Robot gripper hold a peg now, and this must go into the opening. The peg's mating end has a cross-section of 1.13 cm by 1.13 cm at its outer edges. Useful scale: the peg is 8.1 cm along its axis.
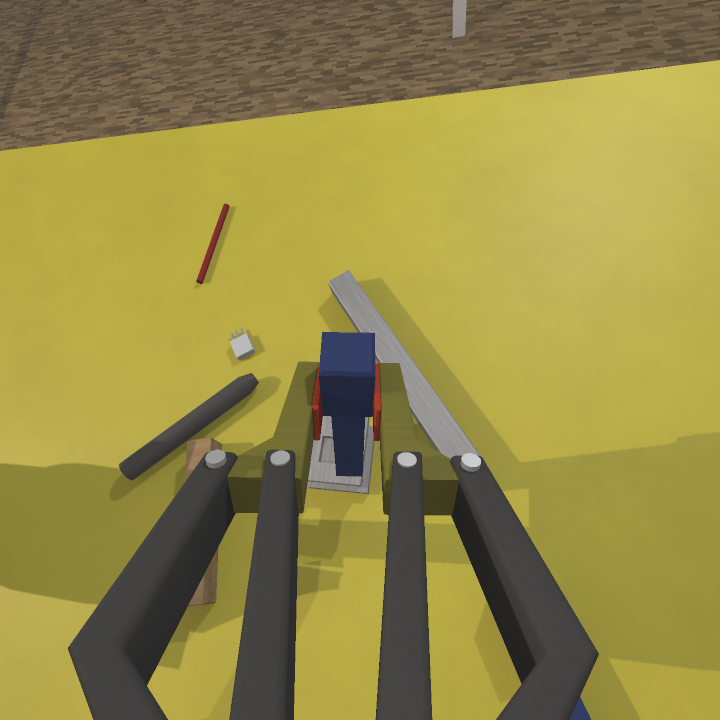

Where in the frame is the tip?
(349, 463)
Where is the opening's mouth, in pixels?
(333, 449)
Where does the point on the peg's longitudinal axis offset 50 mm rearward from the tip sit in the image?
(348, 406)
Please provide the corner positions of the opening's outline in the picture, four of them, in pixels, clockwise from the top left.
(322, 435), (348, 437), (344, 464), (318, 462)
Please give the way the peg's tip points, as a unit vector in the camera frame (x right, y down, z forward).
[-0.02, 0.59, 0.81]
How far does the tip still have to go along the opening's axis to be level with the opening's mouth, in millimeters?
13.1 mm
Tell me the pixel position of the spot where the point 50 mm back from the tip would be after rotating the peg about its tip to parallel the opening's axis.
(321, 431)
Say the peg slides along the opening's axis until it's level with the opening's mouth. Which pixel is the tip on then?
(355, 470)
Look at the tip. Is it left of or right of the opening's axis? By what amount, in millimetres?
Right, 10.5 mm
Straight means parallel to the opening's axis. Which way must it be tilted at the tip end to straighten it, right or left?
right
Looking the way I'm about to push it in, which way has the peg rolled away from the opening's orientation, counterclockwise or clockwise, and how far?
Counterclockwise, 7°.
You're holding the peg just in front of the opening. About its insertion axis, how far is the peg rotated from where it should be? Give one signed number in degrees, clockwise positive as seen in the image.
-7°
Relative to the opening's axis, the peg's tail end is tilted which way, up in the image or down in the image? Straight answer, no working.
Up
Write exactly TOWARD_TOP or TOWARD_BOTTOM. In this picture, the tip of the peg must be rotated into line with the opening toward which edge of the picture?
TOWARD_TOP
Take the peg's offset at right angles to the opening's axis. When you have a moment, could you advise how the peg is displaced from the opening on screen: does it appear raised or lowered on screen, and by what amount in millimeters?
Lowered, 10.0 mm
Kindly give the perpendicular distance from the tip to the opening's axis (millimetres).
14.5 mm
